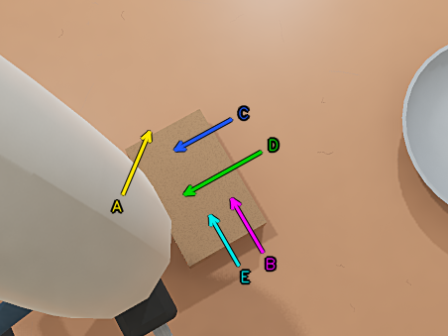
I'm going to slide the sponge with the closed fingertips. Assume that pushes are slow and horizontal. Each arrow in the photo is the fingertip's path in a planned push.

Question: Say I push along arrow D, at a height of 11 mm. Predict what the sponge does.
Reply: It slides along with almost no turn.
